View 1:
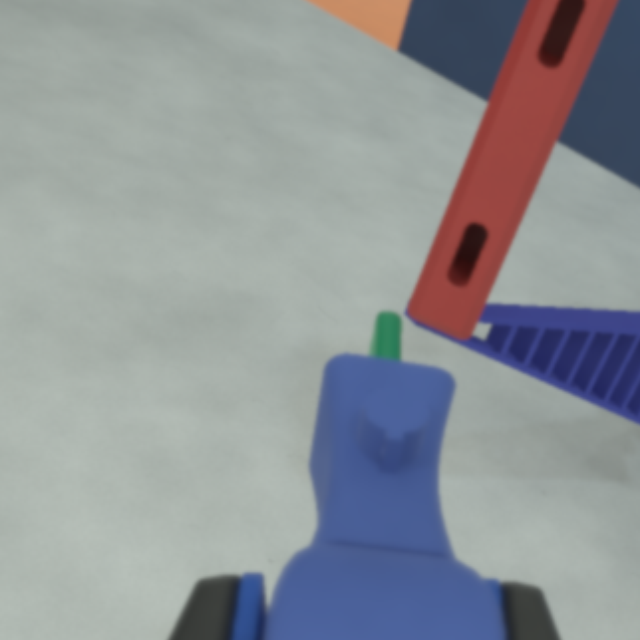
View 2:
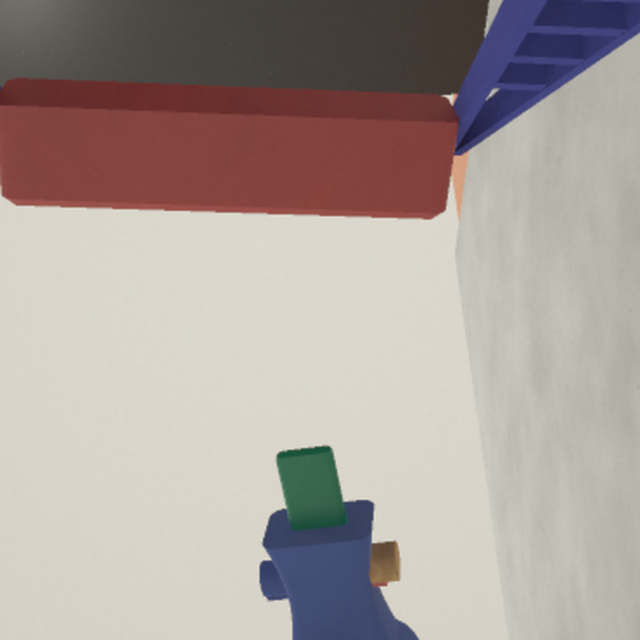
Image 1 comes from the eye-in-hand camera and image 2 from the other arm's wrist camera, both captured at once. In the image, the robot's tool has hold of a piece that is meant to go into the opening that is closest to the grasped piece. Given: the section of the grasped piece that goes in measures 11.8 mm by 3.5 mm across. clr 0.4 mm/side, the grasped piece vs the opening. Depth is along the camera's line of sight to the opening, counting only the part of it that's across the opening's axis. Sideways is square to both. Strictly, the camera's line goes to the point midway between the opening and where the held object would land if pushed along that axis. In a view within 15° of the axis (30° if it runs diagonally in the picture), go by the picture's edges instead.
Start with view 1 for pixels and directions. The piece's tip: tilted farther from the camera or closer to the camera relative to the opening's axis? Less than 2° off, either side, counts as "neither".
closer
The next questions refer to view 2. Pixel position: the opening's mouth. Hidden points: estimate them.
(343, 205)
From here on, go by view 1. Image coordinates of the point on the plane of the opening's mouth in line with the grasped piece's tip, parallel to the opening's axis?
(447, 229)
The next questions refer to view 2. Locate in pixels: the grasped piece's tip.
(303, 451)
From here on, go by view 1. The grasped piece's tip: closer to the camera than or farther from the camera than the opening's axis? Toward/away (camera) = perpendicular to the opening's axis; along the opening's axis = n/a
closer
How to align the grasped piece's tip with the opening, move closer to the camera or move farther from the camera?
farther
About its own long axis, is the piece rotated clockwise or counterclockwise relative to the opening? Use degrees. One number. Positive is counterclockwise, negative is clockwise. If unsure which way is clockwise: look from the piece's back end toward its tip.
8.7
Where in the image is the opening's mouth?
(466, 255)
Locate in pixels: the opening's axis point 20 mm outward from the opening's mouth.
(450, 290)
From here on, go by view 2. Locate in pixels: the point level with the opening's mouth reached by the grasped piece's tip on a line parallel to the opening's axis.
(324, 192)
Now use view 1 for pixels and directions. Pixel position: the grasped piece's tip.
(383, 343)
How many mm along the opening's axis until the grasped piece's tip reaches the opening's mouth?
57.4 mm
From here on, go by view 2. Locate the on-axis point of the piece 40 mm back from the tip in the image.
(340, 624)
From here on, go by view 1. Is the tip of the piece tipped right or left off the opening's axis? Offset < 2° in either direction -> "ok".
left
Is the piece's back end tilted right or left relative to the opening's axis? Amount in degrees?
right, 16.1°
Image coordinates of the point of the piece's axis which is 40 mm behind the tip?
(373, 578)
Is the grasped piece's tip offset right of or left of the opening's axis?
left
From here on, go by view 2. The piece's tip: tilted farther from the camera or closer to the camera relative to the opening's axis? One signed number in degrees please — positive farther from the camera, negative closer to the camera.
13.7
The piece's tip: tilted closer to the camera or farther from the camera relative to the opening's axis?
farther
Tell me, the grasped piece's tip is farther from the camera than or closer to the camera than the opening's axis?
farther
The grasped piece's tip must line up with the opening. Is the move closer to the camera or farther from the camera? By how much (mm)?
closer, 4.6 mm
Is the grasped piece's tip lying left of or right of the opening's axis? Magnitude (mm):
left, 3.5 mm
